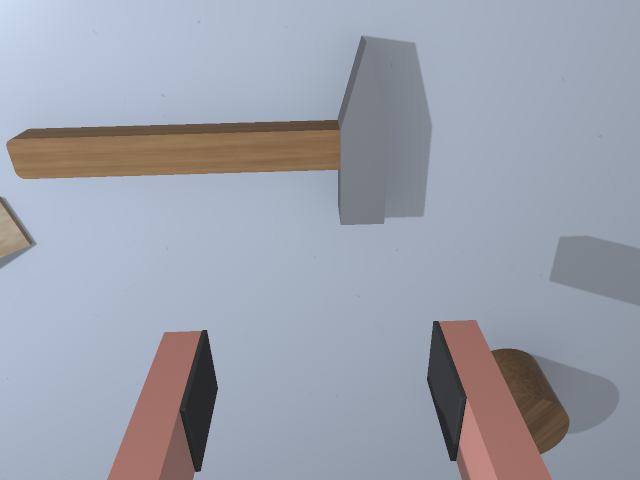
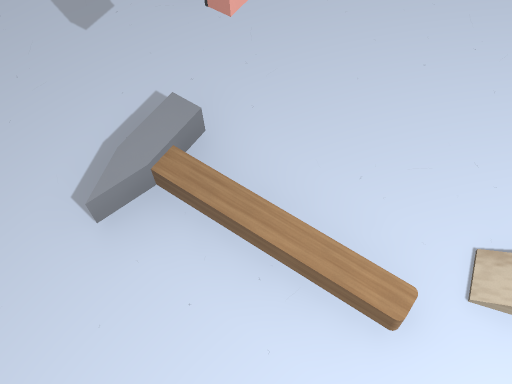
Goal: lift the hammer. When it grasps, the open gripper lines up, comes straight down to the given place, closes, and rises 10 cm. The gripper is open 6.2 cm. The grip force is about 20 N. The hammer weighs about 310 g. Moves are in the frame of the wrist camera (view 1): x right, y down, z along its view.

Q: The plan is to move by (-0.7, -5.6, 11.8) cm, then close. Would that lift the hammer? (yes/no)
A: no

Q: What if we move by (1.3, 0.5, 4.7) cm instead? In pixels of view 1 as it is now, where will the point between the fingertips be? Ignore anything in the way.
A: (355, 340)

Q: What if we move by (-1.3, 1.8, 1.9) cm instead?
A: (282, 398)
